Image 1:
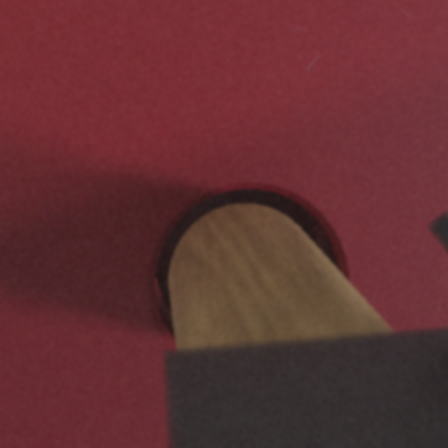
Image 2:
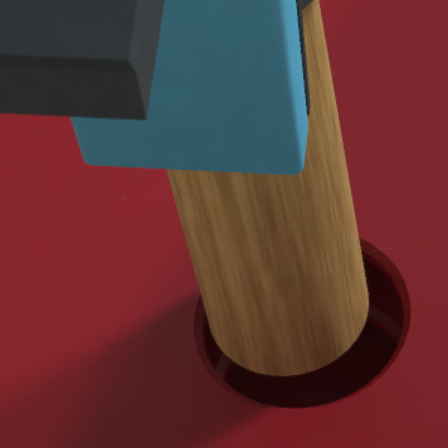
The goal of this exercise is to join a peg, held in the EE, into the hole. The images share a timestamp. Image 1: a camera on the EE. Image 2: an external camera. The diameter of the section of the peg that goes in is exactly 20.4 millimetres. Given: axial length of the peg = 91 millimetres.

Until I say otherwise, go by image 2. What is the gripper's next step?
It's lined up and straight, so slide it straight in.
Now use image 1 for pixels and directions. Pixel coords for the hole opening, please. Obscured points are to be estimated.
(249, 284)
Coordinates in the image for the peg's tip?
(242, 276)
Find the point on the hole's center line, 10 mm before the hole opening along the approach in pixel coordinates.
(258, 303)
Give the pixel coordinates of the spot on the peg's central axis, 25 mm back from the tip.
(267, 330)
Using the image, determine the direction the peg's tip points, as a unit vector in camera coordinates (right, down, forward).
[-0.07, 0.04, 1.00]
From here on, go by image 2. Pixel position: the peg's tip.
(290, 315)
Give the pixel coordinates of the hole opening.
(301, 316)
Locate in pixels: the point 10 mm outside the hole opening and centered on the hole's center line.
(292, 272)
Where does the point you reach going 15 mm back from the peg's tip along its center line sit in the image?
(275, 248)
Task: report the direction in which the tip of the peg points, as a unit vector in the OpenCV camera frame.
[0.08, 0.61, 0.79]
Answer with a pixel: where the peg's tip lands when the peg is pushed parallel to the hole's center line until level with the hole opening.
(290, 316)
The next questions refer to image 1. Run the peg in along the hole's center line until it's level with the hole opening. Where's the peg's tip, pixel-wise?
(242, 275)
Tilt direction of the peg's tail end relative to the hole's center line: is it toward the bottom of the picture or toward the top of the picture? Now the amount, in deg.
0°
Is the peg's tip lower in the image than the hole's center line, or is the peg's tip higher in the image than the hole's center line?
higher
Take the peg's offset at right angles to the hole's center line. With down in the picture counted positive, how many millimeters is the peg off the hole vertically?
-1 mm
